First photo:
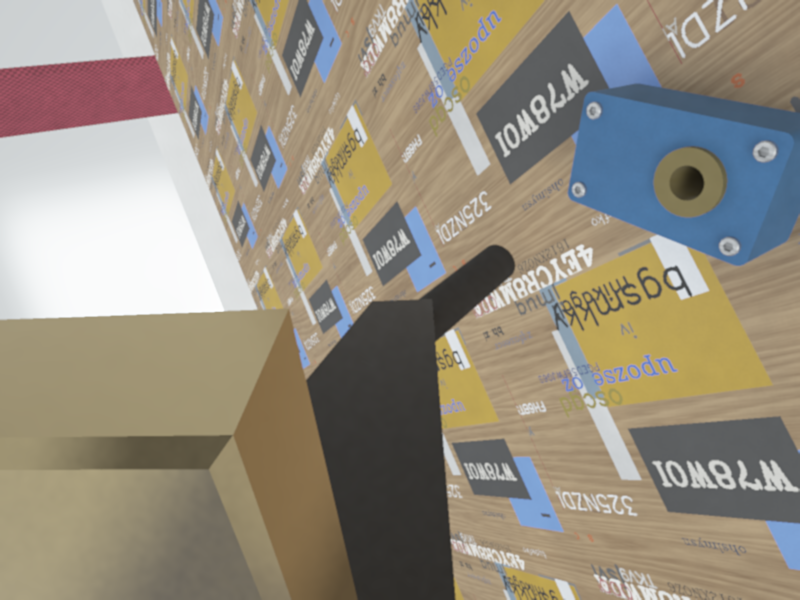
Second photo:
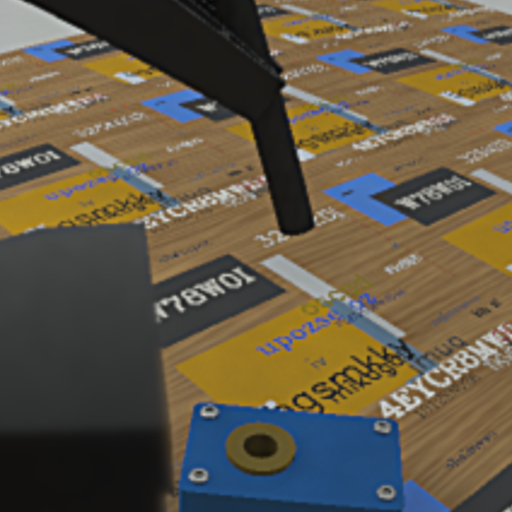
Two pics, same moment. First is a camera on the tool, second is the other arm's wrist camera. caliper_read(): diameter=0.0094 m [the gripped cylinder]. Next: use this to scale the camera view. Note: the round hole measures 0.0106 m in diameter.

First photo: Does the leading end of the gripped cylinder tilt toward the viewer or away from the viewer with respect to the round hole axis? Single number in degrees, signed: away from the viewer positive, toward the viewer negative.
12
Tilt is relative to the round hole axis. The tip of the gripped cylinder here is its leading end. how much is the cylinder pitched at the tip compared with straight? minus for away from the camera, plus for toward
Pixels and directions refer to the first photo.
-12°
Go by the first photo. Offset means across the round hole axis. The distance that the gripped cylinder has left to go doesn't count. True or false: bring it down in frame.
False
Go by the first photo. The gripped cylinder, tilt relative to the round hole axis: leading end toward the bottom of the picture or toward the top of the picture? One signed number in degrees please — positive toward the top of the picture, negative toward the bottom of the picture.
12
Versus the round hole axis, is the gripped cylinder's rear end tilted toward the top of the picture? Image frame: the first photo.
no
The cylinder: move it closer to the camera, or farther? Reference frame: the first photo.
Closer
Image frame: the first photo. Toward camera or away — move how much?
8 mm toward the camera.
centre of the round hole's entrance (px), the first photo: (686, 183)
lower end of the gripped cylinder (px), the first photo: (498, 261)
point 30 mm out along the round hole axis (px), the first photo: (624, 205)
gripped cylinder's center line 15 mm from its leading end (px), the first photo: (465, 288)
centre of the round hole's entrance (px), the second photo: (260, 446)
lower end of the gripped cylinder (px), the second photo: (297, 227)
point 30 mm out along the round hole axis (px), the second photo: (268, 368)
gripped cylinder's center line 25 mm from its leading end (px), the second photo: (273, 137)
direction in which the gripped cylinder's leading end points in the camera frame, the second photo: [0.33, 0.80, 0.50]
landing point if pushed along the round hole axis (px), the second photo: (277, 432)
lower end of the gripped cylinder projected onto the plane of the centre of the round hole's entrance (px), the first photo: (665, 199)
